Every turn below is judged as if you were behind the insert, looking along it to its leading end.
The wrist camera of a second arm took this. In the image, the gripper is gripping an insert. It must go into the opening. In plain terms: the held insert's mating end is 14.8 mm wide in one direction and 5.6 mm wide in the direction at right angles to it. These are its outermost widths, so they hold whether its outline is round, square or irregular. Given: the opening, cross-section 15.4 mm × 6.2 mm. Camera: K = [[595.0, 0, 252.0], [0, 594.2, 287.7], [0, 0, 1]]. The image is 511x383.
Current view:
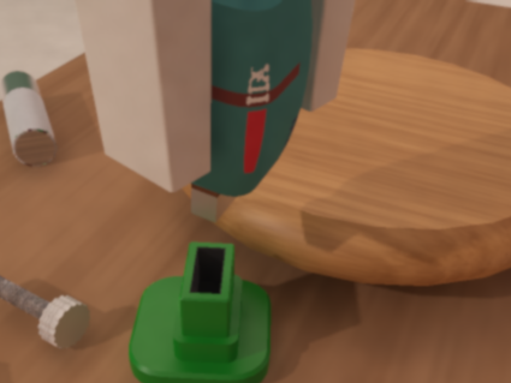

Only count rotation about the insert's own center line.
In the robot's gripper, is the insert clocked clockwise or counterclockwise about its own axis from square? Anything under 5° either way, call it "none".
counterclockwise
